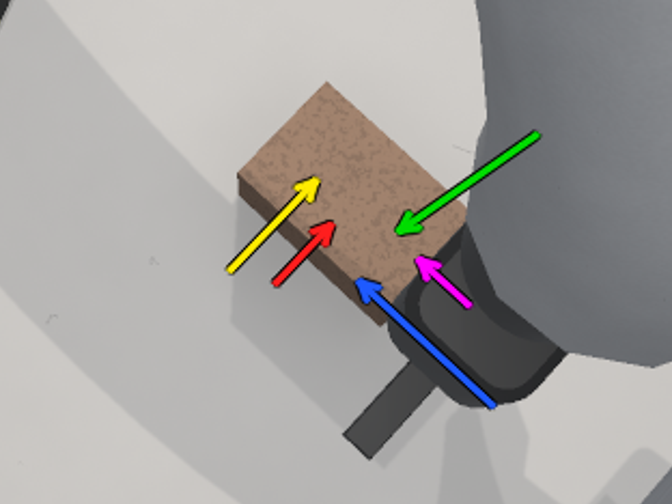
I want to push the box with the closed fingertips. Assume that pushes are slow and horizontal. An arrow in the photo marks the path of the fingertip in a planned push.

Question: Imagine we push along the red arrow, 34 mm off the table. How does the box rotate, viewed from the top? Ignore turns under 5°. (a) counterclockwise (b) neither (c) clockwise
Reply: b
